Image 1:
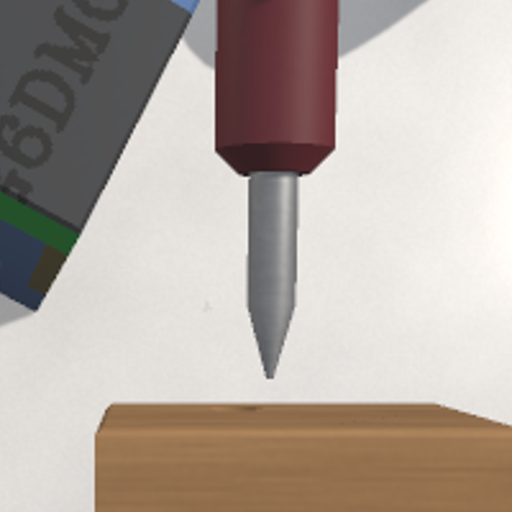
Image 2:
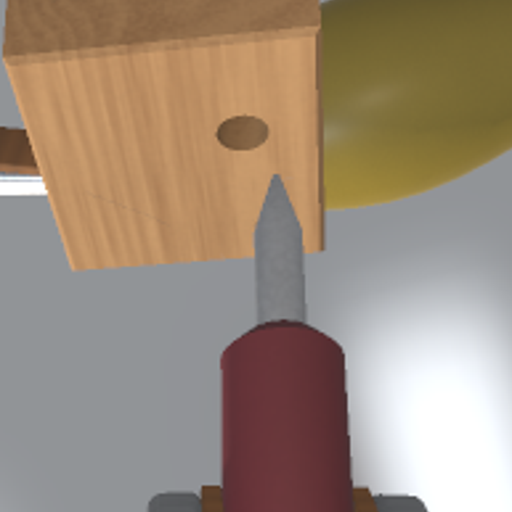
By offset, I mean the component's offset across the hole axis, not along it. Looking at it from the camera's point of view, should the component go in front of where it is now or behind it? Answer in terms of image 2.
front

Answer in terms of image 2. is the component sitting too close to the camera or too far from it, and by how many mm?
too far from the camera, 3.2 mm

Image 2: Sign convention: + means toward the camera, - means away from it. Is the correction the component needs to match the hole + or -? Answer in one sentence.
The correction is +.

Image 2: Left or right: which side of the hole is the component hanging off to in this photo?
right
